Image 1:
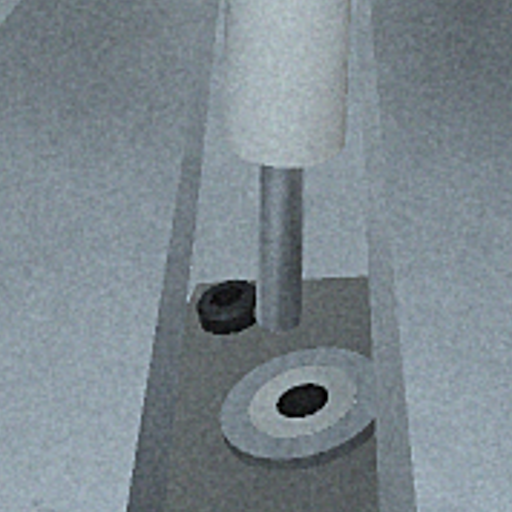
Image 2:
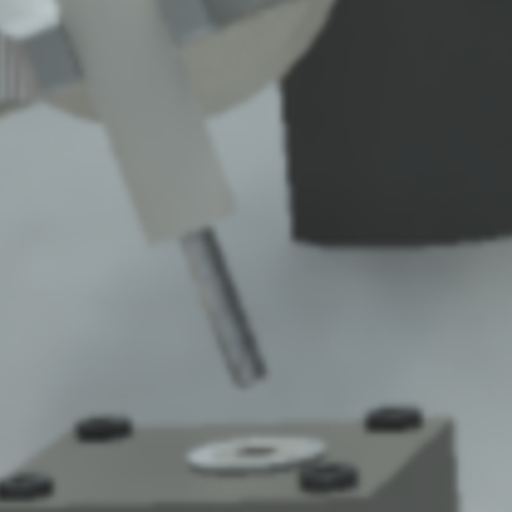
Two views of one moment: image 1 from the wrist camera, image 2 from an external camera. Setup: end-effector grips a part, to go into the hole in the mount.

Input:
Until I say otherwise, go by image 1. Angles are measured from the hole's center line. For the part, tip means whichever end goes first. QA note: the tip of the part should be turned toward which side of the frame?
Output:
Right
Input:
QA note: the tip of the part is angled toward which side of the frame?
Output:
Left
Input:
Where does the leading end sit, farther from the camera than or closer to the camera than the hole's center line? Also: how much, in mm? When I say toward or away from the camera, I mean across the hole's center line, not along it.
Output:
Farther, 0.5 mm
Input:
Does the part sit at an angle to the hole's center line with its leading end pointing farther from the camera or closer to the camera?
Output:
Farther
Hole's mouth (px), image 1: (302, 401)
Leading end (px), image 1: (277, 322)
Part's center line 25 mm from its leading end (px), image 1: (286, 60)
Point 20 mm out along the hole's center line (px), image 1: (243, 197)
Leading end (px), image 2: (253, 383)
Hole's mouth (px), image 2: (256, 451)
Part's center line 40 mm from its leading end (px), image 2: (117, 30)
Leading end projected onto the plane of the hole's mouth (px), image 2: (259, 452)
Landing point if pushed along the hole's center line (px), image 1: (299, 398)
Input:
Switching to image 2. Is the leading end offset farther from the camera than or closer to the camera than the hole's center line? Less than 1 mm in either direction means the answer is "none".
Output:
none
